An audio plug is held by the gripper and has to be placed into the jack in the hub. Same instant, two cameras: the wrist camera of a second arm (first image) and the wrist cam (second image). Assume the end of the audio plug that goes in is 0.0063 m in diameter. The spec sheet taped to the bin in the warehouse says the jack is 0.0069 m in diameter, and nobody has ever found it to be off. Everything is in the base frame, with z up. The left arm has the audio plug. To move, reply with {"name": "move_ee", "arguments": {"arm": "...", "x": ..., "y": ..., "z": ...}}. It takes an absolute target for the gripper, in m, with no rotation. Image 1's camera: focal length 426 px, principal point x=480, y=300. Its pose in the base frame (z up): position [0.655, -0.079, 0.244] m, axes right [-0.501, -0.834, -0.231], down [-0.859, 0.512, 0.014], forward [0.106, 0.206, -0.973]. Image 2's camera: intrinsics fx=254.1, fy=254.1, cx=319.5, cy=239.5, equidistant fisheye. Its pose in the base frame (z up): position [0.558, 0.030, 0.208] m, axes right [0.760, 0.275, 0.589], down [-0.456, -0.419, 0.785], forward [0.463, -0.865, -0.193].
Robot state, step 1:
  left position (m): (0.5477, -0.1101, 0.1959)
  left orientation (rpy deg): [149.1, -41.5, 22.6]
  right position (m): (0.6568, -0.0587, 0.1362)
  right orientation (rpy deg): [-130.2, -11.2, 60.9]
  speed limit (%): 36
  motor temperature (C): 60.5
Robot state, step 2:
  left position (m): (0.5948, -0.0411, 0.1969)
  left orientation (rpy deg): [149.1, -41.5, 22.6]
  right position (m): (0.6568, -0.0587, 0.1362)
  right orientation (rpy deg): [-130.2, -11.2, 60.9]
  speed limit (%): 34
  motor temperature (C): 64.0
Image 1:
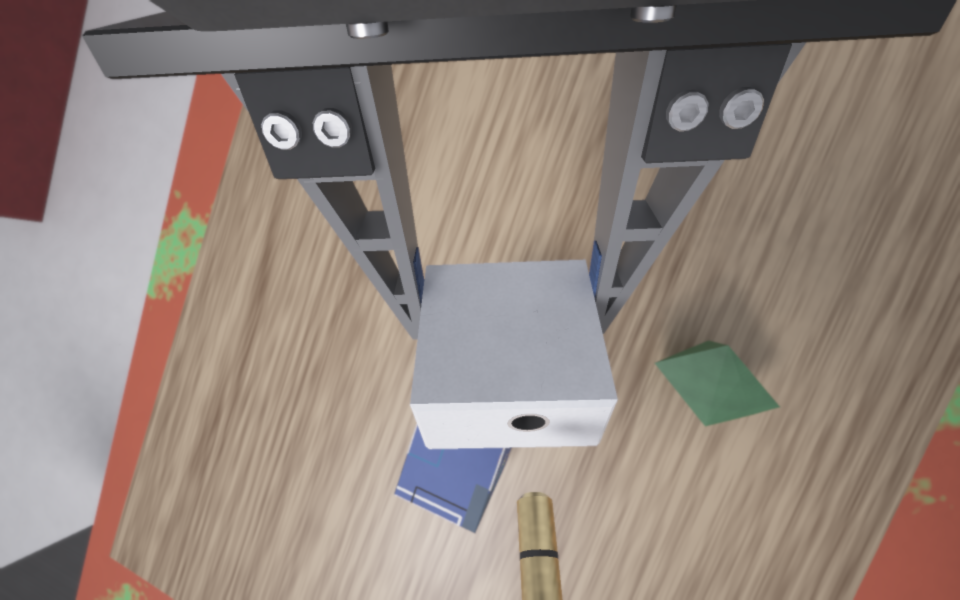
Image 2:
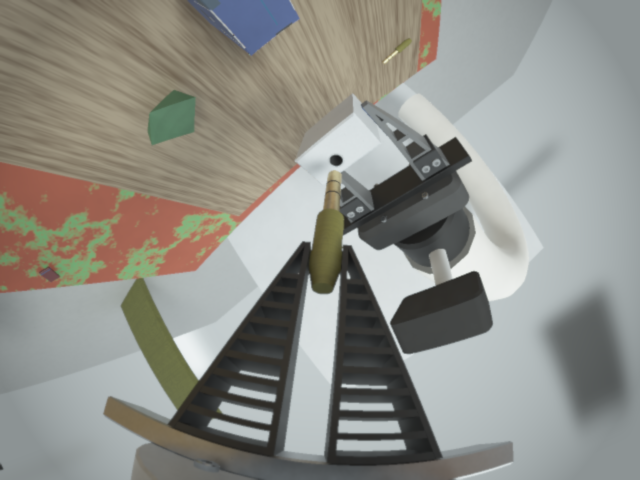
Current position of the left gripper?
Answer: (0.5948, -0.0411, 0.1969)
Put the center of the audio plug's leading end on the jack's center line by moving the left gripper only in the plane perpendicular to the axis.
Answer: {"name": "move_ee", "arguments": {"arm": "left", "x": 0.5948, "y": -0.0411, "z": 0.1969}}
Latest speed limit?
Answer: 34%
